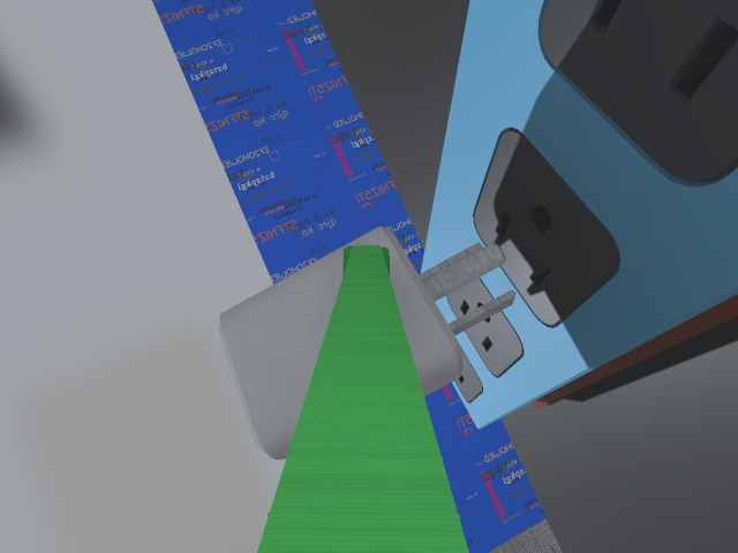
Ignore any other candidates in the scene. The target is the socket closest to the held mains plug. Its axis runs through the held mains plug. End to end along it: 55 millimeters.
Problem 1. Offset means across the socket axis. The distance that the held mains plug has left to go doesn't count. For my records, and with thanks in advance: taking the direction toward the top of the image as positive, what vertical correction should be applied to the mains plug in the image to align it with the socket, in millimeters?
+2 mm
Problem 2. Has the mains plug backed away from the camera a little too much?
Yes
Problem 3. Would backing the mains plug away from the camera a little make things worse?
Yes
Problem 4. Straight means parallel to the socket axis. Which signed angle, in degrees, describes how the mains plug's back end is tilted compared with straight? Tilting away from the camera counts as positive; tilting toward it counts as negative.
+11°
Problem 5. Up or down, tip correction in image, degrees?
Down 4°
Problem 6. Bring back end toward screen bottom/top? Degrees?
Toward screen top, 4°
